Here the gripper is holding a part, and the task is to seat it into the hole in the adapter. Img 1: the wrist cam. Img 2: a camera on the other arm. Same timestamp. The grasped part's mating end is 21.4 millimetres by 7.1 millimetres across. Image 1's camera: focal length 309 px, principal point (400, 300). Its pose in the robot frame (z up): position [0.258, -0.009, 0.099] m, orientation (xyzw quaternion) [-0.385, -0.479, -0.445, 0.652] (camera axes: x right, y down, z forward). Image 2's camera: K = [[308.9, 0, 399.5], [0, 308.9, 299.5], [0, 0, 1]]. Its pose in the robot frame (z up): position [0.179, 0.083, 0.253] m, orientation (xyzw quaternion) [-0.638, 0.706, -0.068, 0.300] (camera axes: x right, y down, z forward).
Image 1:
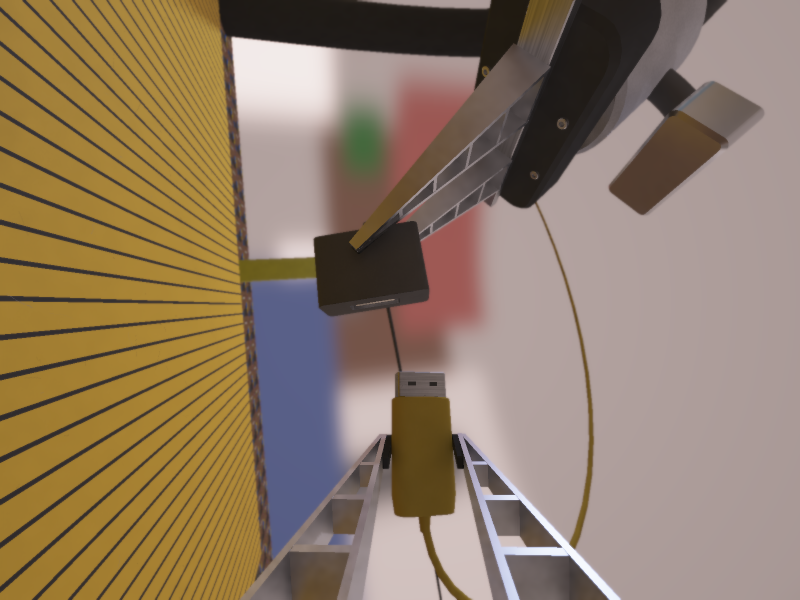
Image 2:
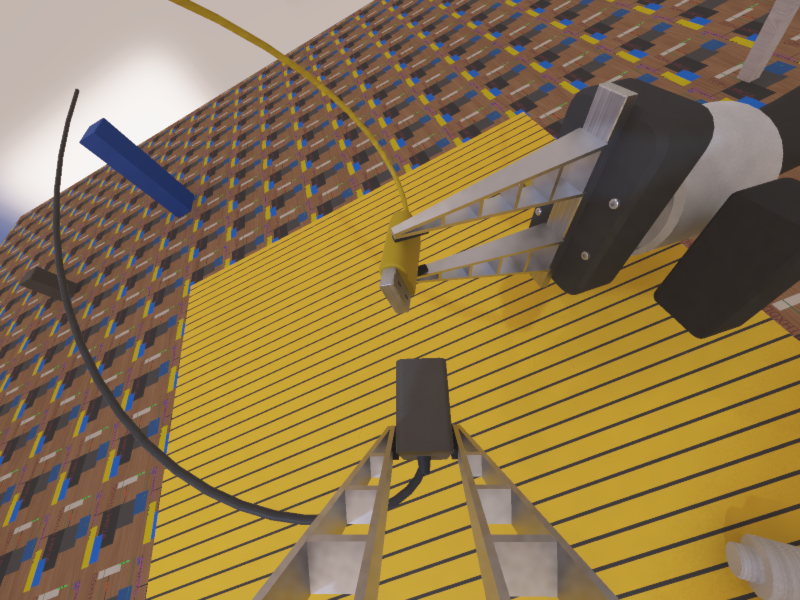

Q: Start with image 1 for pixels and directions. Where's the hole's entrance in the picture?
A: (375, 304)

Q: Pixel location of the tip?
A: (419, 373)

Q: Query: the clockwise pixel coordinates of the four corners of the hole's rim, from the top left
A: (349, 306), (399, 298), (400, 302), (352, 310)

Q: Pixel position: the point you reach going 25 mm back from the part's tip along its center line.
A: (421, 434)

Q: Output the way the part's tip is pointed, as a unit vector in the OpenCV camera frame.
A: [-0.01, -0.92, 0.39]

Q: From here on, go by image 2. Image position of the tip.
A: (394, 299)

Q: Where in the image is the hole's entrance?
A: (420, 376)

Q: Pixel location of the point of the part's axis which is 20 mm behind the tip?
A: (399, 268)

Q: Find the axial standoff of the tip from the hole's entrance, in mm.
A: 31.6

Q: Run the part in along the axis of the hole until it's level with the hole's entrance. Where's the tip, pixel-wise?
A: (394, 366)

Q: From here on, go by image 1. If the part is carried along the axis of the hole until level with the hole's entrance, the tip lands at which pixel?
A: (408, 305)

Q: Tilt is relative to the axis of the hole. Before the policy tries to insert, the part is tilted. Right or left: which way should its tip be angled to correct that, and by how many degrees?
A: Left, 8 degrees

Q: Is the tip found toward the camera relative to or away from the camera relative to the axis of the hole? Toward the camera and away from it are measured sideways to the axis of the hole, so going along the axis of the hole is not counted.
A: away

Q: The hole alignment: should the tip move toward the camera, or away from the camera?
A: toward

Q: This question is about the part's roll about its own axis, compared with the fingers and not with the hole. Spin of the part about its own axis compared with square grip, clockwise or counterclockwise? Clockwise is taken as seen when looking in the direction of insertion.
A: clockwise

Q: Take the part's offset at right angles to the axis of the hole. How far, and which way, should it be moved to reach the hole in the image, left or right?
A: 14.9 mm left

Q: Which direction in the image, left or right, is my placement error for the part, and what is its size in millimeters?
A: Right, 14.9 mm

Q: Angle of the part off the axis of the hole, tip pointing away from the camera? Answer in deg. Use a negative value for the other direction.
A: 6

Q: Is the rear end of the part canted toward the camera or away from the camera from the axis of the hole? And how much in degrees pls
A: 6° toward

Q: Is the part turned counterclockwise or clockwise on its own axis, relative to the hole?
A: clockwise

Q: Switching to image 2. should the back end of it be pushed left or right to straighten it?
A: left

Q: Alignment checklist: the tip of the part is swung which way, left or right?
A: left

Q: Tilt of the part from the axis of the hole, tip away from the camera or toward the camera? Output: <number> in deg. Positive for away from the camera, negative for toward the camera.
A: -7

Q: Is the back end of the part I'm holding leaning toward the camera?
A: No.
